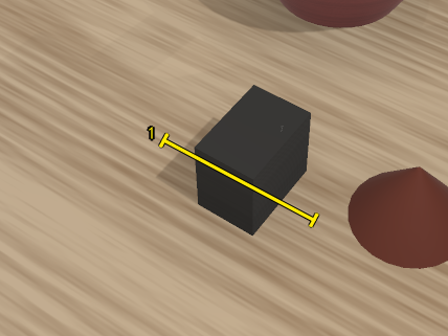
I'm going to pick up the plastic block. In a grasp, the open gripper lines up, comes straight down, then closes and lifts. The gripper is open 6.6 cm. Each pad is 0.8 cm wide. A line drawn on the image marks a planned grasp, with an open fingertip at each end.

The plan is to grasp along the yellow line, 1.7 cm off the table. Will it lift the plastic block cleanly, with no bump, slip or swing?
Yes
